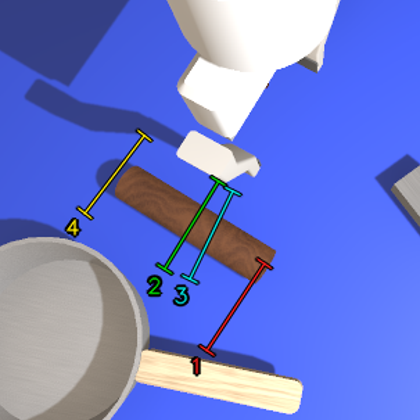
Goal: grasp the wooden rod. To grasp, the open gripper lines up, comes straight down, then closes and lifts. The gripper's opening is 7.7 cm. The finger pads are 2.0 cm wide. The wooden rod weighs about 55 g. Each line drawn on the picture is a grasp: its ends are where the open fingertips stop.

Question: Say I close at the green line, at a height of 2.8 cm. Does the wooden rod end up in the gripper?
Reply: No.
